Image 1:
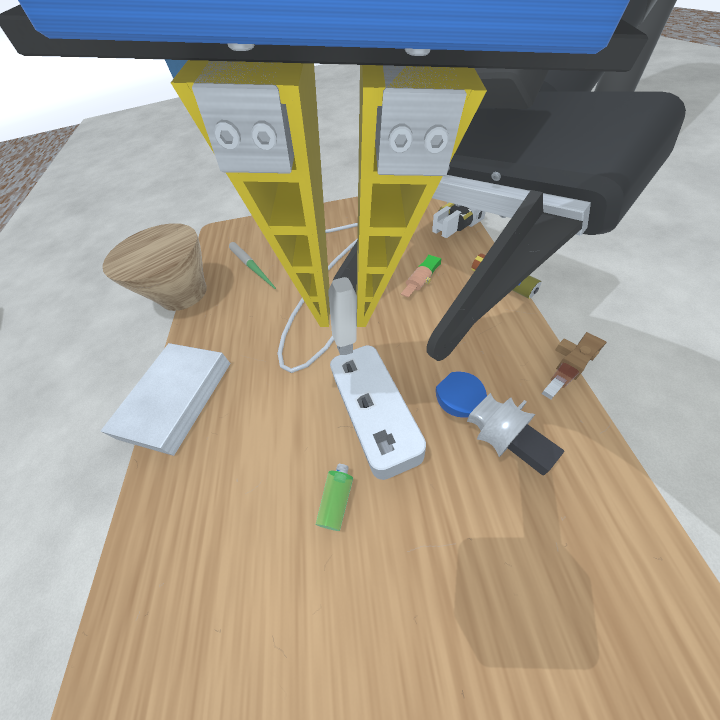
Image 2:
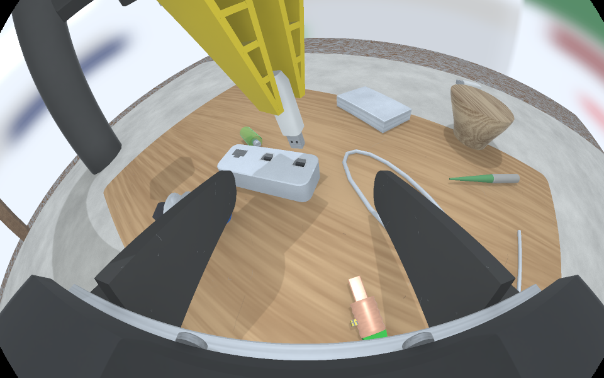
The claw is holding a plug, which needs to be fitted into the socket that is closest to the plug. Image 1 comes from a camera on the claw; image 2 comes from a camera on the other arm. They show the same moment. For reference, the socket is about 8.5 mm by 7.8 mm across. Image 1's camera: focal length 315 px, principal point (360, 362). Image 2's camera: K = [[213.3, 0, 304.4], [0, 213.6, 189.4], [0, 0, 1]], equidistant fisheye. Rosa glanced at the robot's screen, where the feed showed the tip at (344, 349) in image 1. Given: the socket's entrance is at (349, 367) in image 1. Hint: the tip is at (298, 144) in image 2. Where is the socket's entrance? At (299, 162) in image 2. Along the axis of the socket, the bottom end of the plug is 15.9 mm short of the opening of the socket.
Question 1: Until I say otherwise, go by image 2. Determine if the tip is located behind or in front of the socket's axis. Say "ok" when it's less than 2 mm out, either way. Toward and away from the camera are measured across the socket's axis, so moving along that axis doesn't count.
ok

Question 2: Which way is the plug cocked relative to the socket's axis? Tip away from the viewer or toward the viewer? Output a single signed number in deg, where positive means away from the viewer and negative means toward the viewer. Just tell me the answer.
2.1

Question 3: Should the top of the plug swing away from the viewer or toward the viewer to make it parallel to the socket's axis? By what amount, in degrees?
2.1 deg away

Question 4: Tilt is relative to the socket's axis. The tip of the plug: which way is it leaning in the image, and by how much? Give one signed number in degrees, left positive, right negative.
-8.5°

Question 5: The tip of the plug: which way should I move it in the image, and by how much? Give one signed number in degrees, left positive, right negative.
8.5°
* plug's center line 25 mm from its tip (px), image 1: (343, 321)
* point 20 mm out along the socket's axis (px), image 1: (344, 346)
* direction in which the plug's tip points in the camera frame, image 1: [-0.02, 0.52, 0.85]
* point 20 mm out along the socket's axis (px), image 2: (295, 139)
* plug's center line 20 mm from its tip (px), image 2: (289, 120)
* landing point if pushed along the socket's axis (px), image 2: (301, 162)
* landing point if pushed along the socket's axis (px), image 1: (348, 365)
